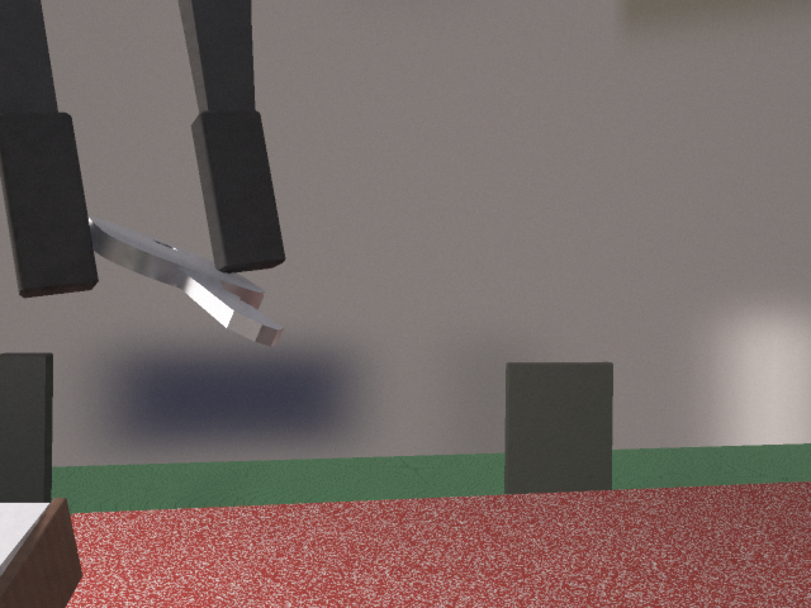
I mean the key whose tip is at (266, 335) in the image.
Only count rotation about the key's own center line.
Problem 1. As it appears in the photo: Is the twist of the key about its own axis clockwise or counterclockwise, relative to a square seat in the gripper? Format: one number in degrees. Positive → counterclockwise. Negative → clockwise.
-27
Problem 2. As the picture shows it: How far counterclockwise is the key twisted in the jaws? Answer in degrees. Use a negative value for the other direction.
-27
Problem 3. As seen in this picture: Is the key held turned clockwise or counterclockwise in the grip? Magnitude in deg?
27° clockwise
